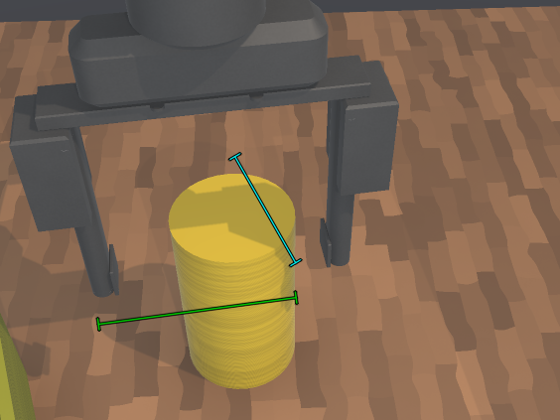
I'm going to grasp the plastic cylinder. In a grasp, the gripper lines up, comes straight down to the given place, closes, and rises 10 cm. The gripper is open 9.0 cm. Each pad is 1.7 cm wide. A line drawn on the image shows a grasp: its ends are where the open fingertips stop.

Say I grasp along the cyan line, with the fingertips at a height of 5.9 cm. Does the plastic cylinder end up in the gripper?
No
